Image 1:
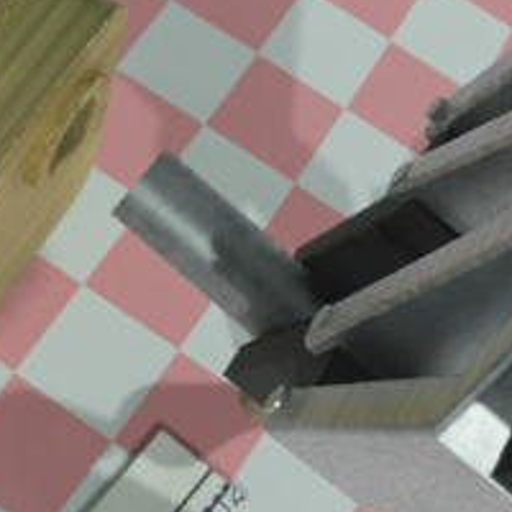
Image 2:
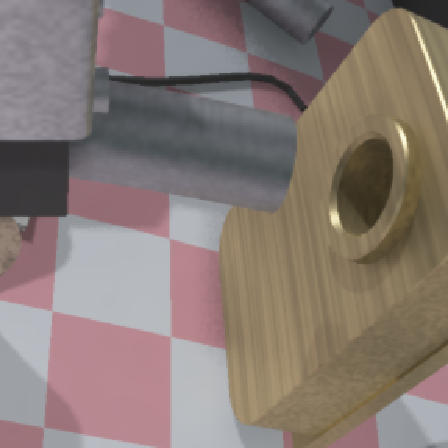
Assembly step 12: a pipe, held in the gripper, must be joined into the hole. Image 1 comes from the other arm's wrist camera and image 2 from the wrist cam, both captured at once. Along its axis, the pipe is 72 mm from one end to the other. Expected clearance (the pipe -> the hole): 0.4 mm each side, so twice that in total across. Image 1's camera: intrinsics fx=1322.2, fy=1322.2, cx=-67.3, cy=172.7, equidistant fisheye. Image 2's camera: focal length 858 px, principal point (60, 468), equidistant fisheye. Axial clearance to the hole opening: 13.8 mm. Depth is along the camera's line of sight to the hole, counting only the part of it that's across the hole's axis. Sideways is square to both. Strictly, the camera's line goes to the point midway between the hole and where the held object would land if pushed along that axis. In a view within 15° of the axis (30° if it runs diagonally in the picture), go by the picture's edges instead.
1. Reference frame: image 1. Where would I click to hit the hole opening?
(75, 135)

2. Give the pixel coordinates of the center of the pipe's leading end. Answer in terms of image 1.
(138, 180)

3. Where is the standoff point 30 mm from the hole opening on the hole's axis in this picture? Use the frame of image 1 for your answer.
(218, 222)

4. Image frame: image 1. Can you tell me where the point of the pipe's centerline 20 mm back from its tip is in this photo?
(222, 253)

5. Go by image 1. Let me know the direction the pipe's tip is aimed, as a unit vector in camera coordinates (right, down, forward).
[-0.75, -0.65, 0.13]

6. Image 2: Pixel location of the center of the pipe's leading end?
(280, 164)

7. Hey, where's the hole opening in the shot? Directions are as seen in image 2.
(360, 185)

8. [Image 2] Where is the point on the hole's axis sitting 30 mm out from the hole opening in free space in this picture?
(187, 133)

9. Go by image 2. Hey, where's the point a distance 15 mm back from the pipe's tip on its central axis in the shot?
(184, 145)

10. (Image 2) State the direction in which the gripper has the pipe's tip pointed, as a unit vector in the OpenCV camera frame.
[0.99, 0.14, 0.06]

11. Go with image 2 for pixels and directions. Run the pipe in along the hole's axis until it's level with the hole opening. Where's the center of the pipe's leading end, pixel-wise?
(355, 187)

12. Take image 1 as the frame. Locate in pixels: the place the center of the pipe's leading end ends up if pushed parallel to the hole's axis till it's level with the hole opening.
(73, 140)

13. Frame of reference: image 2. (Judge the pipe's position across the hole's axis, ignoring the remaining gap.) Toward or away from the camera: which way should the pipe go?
Toward the camera

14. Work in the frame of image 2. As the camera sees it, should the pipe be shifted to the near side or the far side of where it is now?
the near side

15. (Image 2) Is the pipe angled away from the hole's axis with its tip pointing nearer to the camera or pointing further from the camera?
Nearer

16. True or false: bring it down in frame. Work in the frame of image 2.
False

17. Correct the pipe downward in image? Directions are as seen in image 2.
No
